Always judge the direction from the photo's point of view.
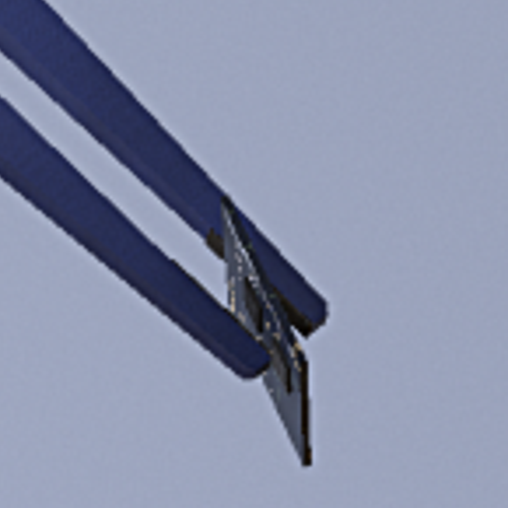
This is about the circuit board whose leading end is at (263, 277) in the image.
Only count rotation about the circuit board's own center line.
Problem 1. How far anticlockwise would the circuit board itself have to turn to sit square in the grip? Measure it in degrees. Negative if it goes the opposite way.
22
